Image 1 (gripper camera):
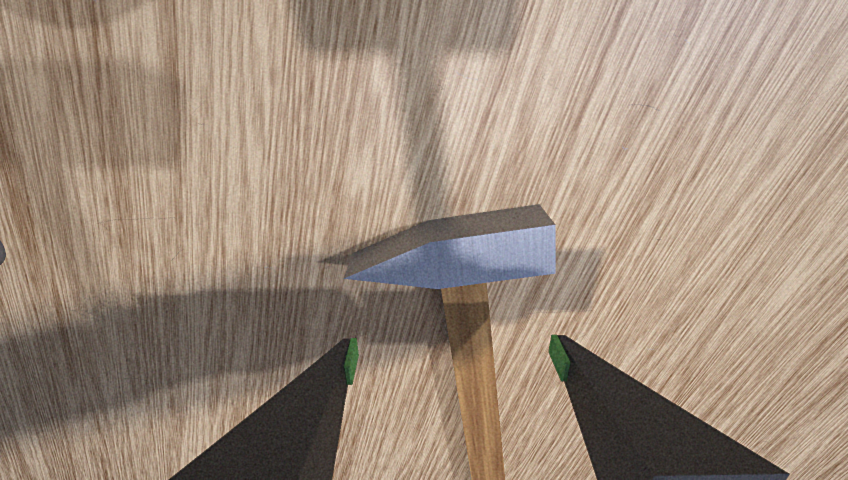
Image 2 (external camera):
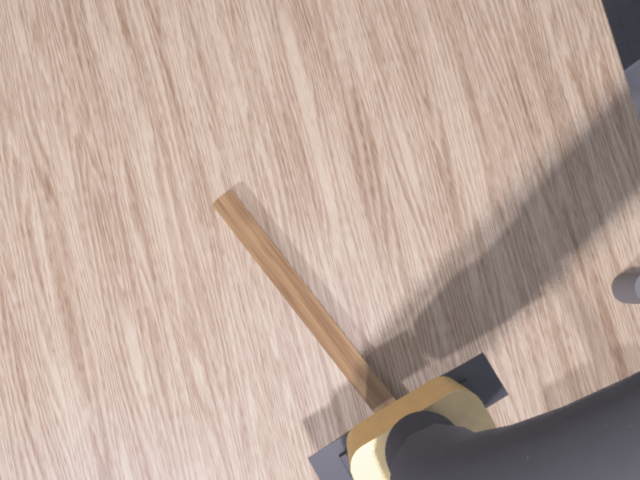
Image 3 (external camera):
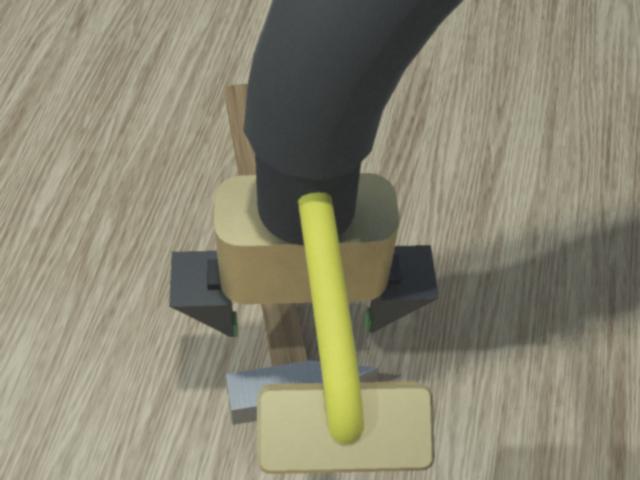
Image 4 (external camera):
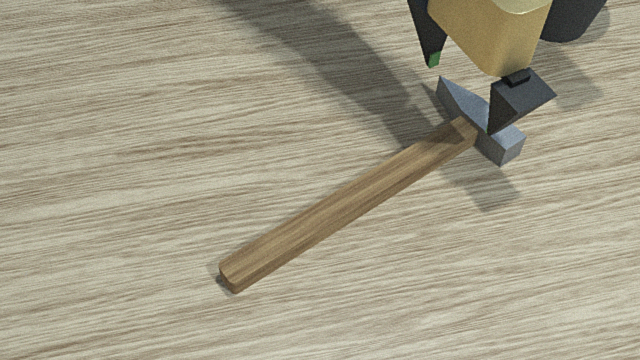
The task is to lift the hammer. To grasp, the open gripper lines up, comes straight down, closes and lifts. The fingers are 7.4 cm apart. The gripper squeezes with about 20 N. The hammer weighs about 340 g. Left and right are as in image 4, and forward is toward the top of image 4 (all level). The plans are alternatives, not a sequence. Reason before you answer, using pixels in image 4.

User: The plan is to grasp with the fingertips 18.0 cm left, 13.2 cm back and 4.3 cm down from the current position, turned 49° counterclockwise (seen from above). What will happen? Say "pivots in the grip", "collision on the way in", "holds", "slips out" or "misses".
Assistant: Open fingertips: (169, 265) and (269, 285)
Their height above the table: 0.4 cm
Way in: clear.
The fingers overlap it by 1.3 cm from their tips.
They meet a corner or a slope.
That's too steep for friction to hold.
Answer: slips out

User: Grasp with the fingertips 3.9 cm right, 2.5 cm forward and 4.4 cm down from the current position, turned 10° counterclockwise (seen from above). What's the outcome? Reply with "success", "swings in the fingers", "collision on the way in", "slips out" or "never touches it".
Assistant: Open fingertips: (463, 85) and (527, 137)
Their height above the table: 0.4 cm
Way in: clear.
Between the pads: nothing. They close 0.9 cm to the side of it.
Answer: never touches it

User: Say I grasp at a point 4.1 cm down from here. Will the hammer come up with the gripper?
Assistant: Open fingertips: (427, 101) and (478, 163)
Their height above the table: 0.6 cm
Way in: clear.
The fingers overlap it by 1.1 cm from their tips.
Width at the pads: 2.1 cm
Once gripped, the pads press on it about 5° from head-on.
Weight: about 340 g
Center of mass: (464, 134), 0.5 cm horizontally from the middle of where it's gripped
The pads can hold that.
Answer: Yes

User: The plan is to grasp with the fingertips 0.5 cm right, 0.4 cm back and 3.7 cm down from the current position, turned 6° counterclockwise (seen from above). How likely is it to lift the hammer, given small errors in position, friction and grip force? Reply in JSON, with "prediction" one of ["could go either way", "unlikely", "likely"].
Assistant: Open fingertips: (430, 104) and (491, 162)
Their height above the table: 1.0 cm
Way in: clear.
The fingers overlap it by 0.7 cm from their tips.
Width at the pads: 2.0 cm
Once gripped, the pads press on it head-on.
Weight: about 340 g
Center of mass: (464, 134), 0.2 cm horizontally from the middle of where it's gripped
The pads can hold that.
Answer: {"prediction": "likely"}

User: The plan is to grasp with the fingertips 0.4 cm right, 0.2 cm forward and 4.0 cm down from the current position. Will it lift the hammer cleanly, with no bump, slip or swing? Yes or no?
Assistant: Open fingertips: (431, 98) and (483, 159)
Their height above the table: 0.8 cm
Way in: clear.
The fingers overlap it by 1.0 cm from their tips.
Width at the pads: 2.0 cm
Once gripped, the pads press on it head-on.
Weight: about 340 g
Center of mass: (464, 134), 0.2 cm horizontally from the middle of where it's gripped
The pads can hold that.
Answer: Yes

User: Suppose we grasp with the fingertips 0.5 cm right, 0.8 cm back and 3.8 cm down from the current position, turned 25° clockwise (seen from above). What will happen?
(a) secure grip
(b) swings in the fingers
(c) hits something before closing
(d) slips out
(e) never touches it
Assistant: Open fingertips: (451, 102) and (468, 173)
Their height above the table: 0.9 cm
Way in: a finger hits the hammer at (448, 90).
Answer: c
